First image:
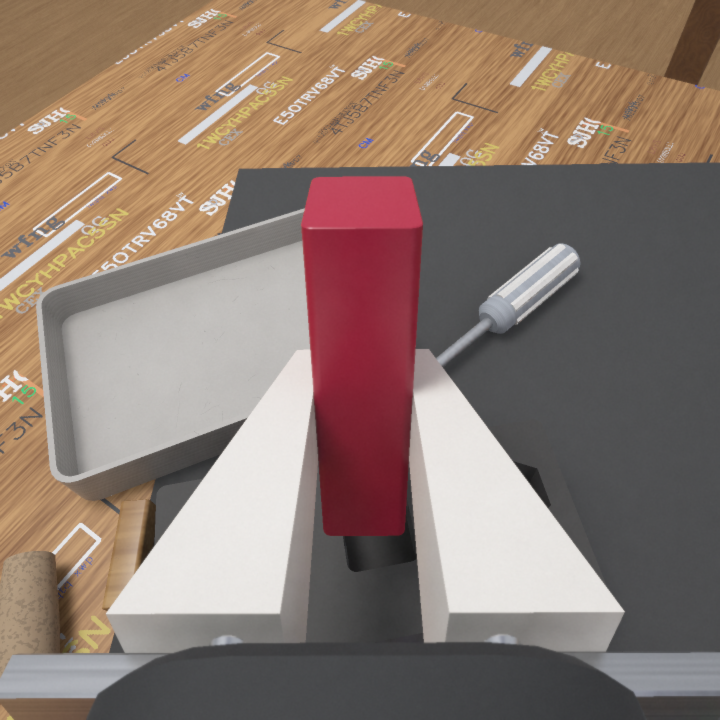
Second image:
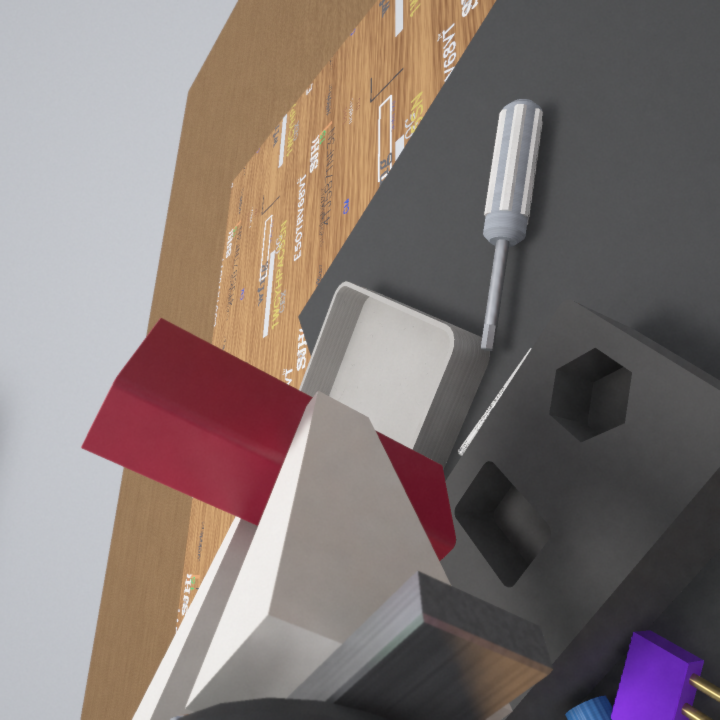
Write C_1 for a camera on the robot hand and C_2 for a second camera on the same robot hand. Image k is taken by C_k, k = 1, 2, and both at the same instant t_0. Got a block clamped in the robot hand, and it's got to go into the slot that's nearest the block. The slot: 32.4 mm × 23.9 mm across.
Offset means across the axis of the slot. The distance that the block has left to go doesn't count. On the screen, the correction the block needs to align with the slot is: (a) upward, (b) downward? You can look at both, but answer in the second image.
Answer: (a) upward
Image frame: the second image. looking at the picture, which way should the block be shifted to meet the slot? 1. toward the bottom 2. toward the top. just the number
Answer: 2
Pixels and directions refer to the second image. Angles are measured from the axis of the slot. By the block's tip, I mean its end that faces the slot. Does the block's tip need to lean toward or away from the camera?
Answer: It needs to lean away from the camera.
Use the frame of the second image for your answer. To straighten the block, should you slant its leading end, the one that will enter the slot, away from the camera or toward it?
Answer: away
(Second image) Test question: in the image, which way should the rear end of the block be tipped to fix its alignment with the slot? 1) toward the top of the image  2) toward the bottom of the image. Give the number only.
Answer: 2
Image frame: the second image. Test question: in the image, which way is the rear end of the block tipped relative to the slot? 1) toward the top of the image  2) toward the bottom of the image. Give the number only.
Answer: 1
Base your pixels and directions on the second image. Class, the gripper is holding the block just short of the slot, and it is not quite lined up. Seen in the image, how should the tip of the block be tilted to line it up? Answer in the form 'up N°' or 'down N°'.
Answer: up 18°
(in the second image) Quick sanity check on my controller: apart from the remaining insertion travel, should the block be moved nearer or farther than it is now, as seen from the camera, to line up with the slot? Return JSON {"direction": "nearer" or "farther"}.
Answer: {"direction": "nearer"}
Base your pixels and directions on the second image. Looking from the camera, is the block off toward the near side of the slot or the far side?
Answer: Far side
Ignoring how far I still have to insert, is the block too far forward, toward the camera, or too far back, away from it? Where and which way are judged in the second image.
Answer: It's too far back.
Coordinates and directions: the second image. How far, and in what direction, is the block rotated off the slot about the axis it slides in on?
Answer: 9 degrees clockwise
